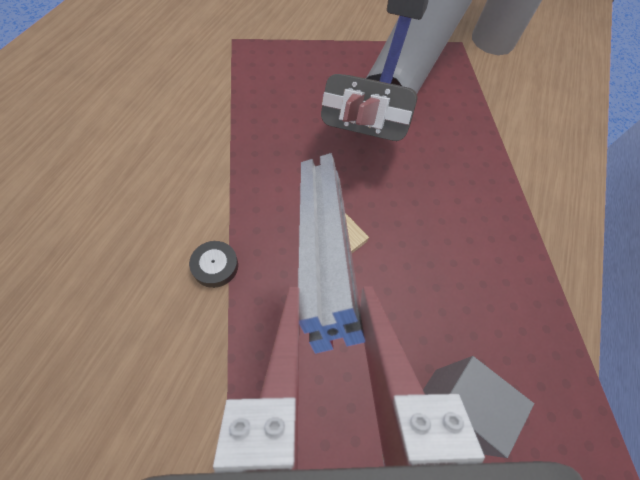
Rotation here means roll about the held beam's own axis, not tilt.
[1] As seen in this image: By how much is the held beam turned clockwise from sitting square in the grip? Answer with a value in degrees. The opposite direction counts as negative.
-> -19

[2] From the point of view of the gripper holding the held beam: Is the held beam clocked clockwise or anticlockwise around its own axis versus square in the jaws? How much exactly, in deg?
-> anticlockwise, 19 deg

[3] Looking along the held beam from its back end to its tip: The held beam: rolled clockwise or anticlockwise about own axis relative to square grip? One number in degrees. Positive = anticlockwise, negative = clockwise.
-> 19

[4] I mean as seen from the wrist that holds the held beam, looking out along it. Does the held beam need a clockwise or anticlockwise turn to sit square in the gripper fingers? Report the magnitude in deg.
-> clockwise, 19 deg
